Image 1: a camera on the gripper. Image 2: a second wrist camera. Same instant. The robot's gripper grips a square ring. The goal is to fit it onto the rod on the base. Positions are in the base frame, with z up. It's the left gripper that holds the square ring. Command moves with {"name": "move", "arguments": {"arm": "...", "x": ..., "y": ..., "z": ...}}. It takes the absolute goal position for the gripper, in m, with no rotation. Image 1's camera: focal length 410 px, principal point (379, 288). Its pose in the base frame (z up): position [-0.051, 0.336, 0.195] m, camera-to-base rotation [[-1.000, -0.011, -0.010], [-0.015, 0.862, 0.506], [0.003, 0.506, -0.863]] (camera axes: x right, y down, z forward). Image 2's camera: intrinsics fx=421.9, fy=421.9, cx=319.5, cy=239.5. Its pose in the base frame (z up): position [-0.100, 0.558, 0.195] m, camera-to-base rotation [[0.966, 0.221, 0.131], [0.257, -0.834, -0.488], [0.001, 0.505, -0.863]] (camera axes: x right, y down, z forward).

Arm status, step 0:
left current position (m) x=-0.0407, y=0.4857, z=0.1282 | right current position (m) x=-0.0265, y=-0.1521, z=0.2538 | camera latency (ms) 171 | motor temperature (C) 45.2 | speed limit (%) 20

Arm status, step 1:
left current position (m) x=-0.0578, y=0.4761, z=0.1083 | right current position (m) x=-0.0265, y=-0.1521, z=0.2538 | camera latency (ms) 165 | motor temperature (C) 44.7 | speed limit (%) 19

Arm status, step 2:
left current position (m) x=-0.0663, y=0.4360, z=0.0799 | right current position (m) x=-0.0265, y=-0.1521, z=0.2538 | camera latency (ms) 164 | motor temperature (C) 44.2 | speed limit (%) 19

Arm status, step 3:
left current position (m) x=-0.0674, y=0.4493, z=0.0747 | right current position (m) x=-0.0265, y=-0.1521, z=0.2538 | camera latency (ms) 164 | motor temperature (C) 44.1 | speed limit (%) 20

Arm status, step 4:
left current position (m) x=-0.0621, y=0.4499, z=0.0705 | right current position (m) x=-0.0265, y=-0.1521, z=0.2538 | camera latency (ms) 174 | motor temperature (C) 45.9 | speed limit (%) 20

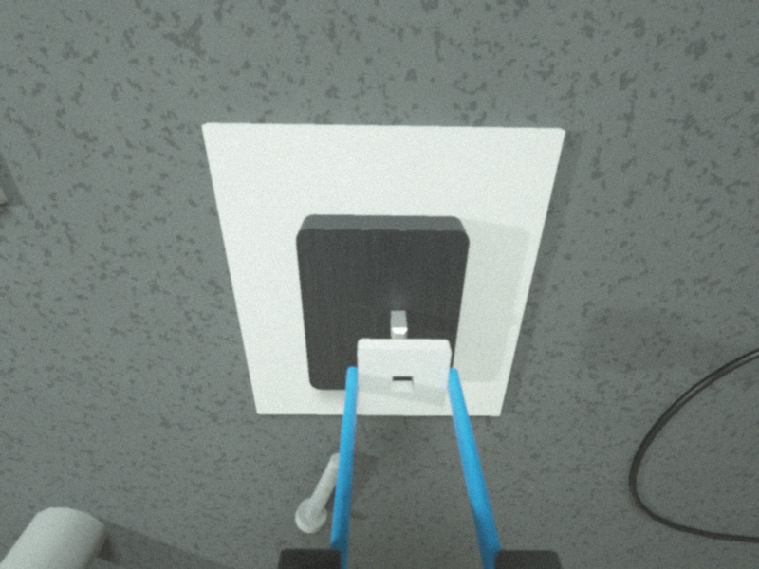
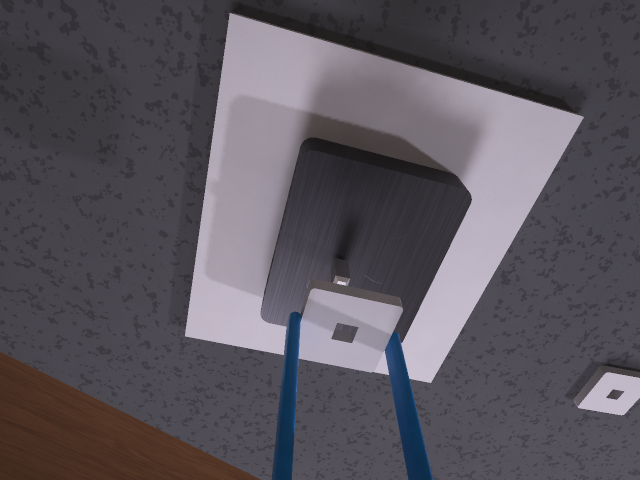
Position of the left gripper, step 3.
x=-0.0674, y=0.4493, z=0.0747
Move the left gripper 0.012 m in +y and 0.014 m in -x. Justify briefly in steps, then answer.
Now at x=-0.0621, y=0.4499, z=0.0705
Move by x=-0.0140, y=0.0120, z=0.0000
x: -0.0621 - 0.0140 = -0.0761
y: 0.4499 + 0.0120 = 0.4619
z: 0.0705 + 0.0000 = 0.0705
Answer: {"name": "move", "arguments": {"arm": "left", "x": -0.0761, "y": 0.4619, "z": 0.0705}}
